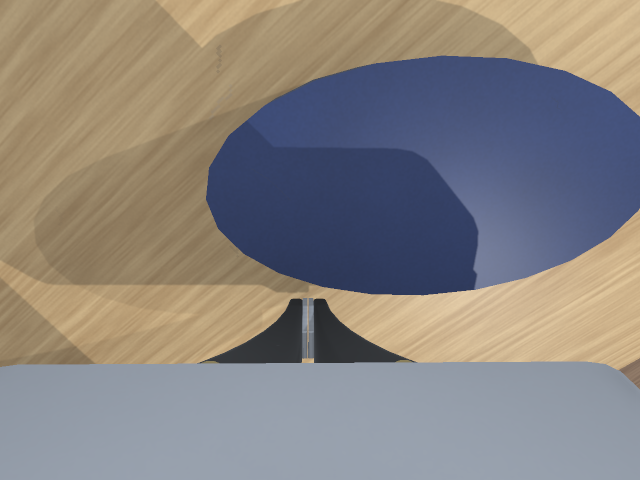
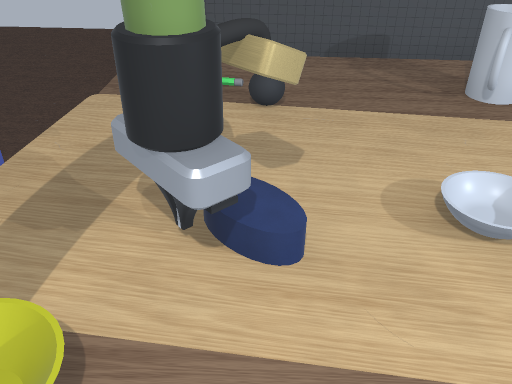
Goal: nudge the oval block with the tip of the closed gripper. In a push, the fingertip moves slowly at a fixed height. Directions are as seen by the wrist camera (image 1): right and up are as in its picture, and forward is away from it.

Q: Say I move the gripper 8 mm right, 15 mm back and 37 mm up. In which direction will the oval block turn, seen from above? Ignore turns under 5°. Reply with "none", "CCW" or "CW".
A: CW

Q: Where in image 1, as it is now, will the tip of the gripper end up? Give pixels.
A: [336, 182]

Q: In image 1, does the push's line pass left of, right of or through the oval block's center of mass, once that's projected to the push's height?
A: Left of it

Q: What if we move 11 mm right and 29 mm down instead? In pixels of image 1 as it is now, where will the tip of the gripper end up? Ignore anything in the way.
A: [341, 402]

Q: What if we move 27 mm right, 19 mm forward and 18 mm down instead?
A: [385, 350]
